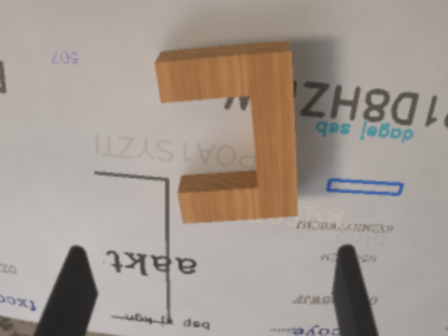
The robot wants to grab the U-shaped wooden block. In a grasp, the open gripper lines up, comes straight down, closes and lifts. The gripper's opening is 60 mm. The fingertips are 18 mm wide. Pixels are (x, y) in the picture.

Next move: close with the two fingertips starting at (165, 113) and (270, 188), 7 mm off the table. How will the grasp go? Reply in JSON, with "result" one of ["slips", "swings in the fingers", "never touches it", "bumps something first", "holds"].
{"result": "bumps something first"}
